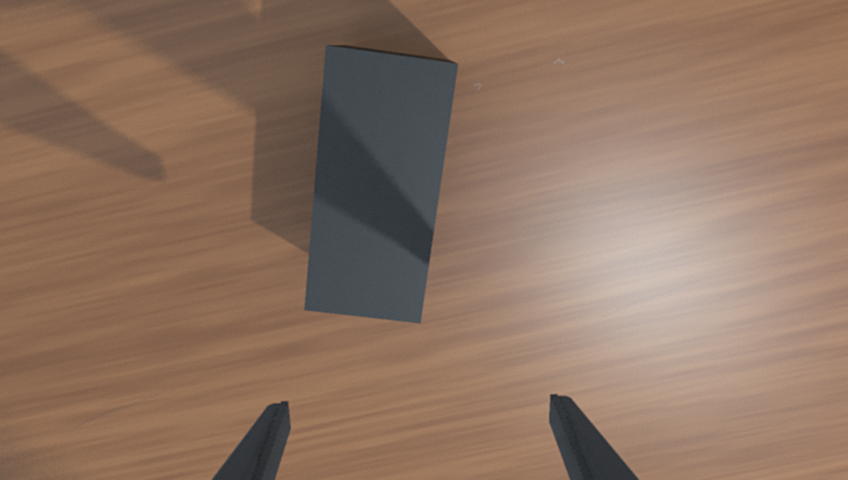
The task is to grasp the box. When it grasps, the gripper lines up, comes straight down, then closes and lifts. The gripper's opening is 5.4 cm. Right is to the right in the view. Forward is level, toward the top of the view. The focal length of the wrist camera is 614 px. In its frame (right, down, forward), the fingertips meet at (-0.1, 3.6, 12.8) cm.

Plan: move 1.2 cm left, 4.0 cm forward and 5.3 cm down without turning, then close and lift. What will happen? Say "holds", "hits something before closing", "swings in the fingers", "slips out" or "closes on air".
holds

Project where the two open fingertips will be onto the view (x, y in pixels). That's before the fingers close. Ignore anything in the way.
(273, 174) and (473, 169)

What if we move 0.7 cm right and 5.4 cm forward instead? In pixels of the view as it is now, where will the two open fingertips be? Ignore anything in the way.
(307, 154) and (604, 148)

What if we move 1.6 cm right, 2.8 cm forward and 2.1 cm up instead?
(352, 338) and (685, 330)

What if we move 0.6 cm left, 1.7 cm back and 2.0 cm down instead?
(286, 429) and (504, 423)

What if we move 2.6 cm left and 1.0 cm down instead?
(181, 390) and (425, 384)

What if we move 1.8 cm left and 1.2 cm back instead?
(209, 462) and (462, 455)

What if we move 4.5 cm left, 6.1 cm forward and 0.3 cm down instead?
(20, 117) and (319, 111)
